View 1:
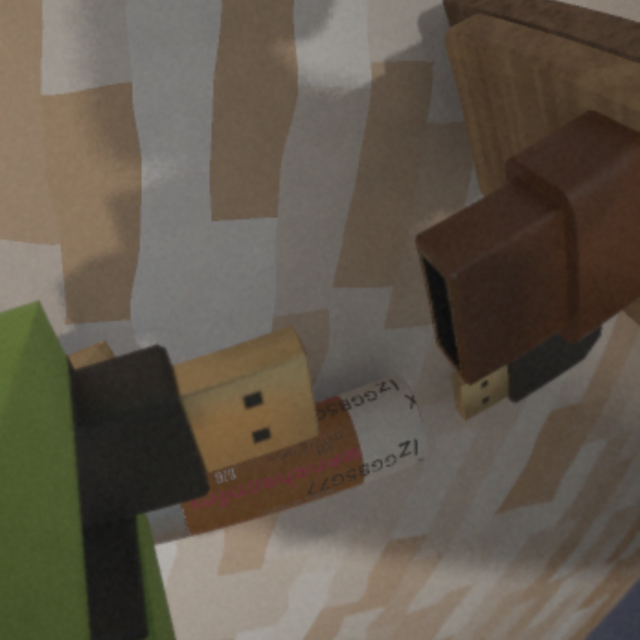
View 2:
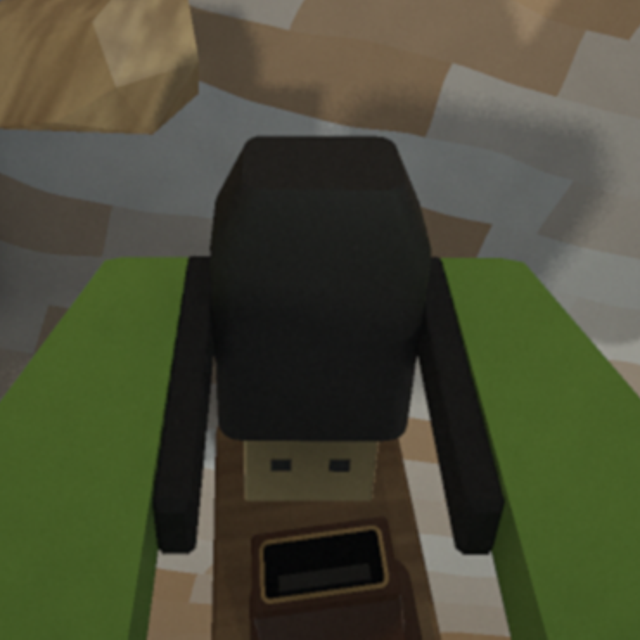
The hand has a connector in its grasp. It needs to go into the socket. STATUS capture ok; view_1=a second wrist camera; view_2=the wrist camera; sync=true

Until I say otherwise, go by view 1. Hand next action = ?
Swing the connector's rear end 5.1° toward the bottom of the picture and 5.6° to the far side, pivoting on its leading end. Twist it 3.5° counterclockwise, as seen from its rear end. Then slide it straight in.
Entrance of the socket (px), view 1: (443, 314)
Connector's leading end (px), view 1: (307, 382)
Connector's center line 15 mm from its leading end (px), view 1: (159, 430)
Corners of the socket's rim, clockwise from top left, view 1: (420, 251), (446, 278), (461, 372), (439, 343)
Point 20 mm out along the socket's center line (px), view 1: (260, 405)
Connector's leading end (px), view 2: (307, 477)
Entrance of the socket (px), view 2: (322, 563)
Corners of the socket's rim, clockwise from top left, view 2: (262, 544), (377, 528), (386, 583), (264, 600)
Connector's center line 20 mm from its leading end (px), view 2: (314, 334)
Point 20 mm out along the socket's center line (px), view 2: (302, 447)
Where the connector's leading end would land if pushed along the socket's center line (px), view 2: (322, 561)
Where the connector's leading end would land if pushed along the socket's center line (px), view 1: (442, 313)

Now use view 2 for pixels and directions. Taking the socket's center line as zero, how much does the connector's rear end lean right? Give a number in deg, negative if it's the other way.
7.5

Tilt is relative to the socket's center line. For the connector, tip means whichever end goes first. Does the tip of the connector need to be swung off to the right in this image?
Yes.
